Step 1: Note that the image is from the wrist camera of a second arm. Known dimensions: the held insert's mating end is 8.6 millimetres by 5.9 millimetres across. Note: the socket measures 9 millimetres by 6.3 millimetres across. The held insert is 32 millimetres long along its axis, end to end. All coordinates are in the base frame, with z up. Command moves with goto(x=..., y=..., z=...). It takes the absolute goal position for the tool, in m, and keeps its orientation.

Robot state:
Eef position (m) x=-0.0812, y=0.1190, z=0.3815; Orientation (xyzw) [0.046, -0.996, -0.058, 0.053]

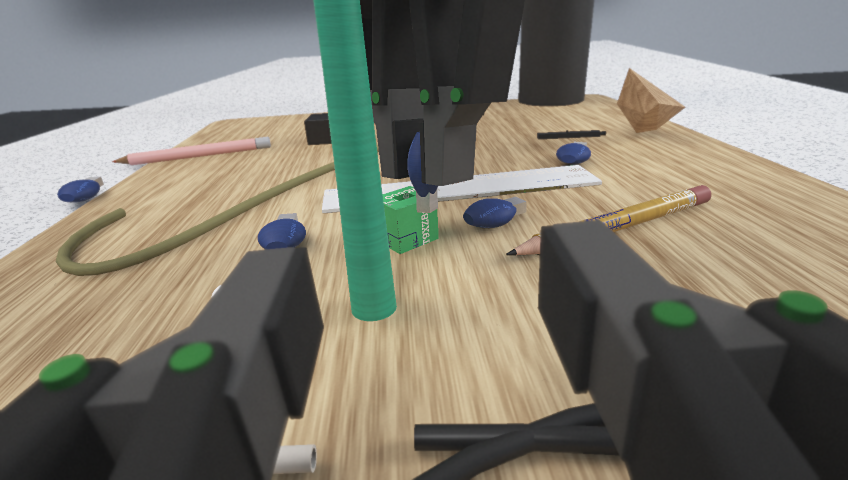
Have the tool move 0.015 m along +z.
goto(x=-0.0812, y=0.1190, z=0.3965)
